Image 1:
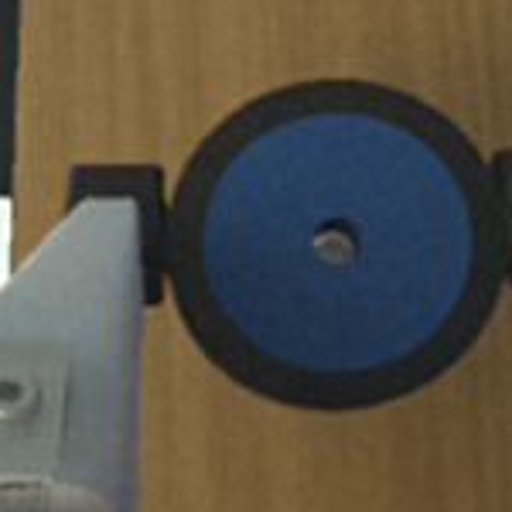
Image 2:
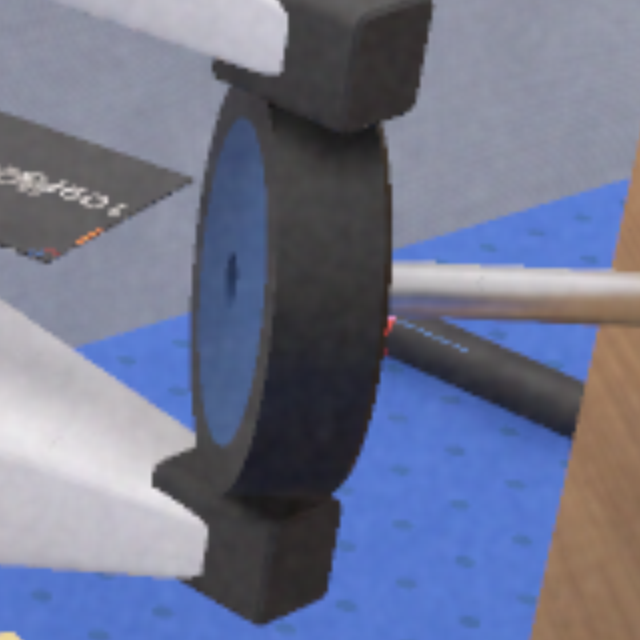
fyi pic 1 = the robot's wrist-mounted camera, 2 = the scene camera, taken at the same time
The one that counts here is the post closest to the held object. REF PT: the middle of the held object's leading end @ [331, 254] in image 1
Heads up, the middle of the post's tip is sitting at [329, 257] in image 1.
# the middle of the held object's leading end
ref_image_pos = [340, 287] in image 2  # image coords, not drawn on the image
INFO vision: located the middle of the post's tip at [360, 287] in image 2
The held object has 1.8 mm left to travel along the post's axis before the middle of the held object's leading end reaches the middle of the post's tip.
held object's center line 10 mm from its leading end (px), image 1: [338, 240]
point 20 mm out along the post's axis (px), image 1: [344, 228]
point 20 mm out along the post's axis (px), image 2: [142, 277]
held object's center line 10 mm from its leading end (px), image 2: [231, 282]
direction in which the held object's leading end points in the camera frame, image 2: [1.00, 0.05, -0.04]
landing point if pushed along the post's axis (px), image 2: [360, 288]
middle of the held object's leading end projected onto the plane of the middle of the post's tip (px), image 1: [329, 256]
